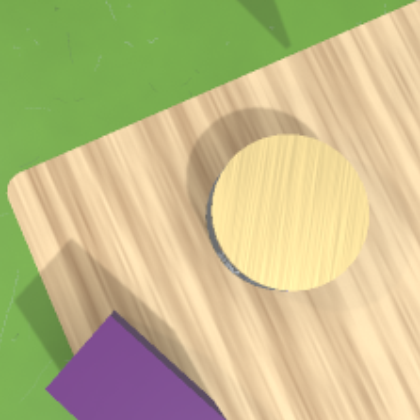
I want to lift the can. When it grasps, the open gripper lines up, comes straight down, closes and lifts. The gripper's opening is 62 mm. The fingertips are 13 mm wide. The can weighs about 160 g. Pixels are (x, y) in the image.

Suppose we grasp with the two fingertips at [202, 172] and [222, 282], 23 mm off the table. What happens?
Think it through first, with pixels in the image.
Way in: clear.
The fingers overlap it by 12 mm from their tips.
They only catch its edge, so the first finger pushes it aside.
Answer: A finger catches its edge, and pushes it aside.
